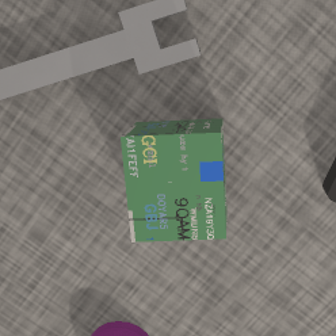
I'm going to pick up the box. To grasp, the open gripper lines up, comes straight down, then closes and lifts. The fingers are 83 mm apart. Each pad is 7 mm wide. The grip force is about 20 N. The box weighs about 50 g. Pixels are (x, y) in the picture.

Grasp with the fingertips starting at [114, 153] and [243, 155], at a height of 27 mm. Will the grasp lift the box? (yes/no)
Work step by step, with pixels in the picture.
Way in: clear.
The fingers overlap it by 24 mm from their tips.
Width at the pads: 59 mm
Once gripped, the pads press on it head-on.
Weight: about 50 g
Center of mass: [179, 177], 16 mm horizontally from the middle of where it's gripped
The pads can hold that.
Answer: yes
